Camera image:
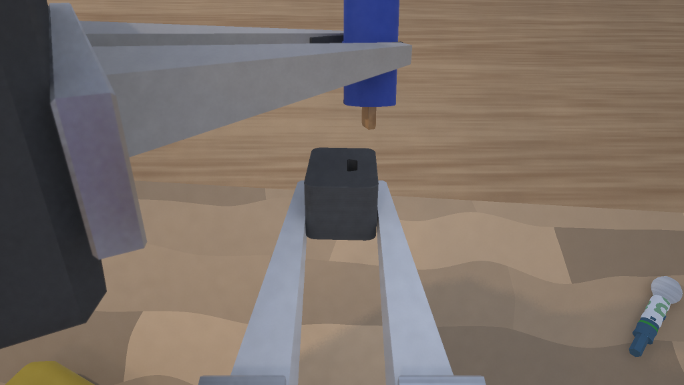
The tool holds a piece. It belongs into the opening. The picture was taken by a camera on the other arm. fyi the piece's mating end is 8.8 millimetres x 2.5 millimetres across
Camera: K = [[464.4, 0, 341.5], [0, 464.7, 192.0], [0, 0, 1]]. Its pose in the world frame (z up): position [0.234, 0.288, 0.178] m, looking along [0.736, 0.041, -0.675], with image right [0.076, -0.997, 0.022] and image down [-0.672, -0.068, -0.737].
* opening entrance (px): [352, 165]
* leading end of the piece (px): [368, 127]
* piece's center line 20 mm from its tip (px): [370, 56]
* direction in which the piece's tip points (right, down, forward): [0.00, 0.96, 0.29]
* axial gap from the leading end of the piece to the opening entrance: 12.0 mm
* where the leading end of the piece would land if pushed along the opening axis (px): [367, 164]
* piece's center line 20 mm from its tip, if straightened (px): [371, 57]
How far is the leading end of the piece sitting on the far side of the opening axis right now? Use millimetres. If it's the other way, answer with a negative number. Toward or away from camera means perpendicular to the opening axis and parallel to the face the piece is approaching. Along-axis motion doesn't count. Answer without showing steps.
0.5
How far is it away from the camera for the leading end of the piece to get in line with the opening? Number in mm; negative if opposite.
-0.5
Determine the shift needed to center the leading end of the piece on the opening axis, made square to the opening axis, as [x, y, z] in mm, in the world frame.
[-0.6, 4.6, 0.0]
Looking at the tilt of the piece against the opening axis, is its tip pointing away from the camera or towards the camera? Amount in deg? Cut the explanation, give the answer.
10° towards
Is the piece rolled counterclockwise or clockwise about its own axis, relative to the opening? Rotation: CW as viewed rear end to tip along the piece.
counterclockwise
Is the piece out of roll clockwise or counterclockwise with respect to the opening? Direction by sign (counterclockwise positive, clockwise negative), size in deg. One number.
12
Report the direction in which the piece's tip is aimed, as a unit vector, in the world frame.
[-0.43, -0.05, -0.90]
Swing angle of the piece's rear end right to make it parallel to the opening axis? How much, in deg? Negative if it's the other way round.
1
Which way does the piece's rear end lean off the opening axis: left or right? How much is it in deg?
1° left
